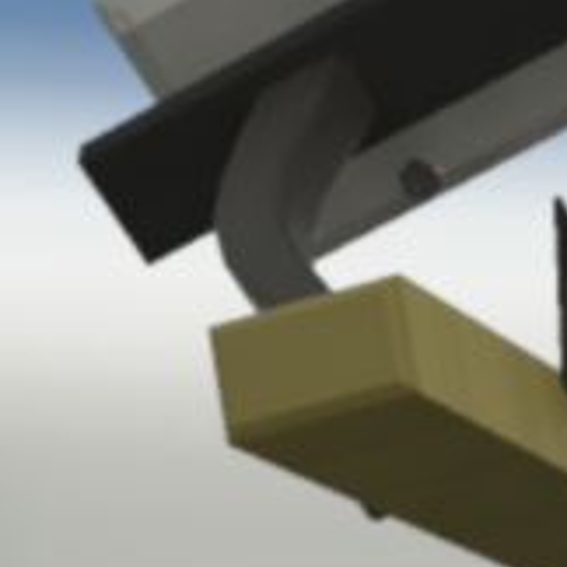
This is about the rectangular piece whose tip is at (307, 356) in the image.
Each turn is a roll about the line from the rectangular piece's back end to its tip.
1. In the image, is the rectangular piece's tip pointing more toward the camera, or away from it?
Toward
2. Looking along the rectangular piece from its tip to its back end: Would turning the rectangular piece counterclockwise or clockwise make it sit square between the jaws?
Counterclockwise
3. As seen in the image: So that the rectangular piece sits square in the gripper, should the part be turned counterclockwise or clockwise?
Counterclockwise
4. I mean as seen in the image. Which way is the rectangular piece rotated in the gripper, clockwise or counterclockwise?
Clockwise
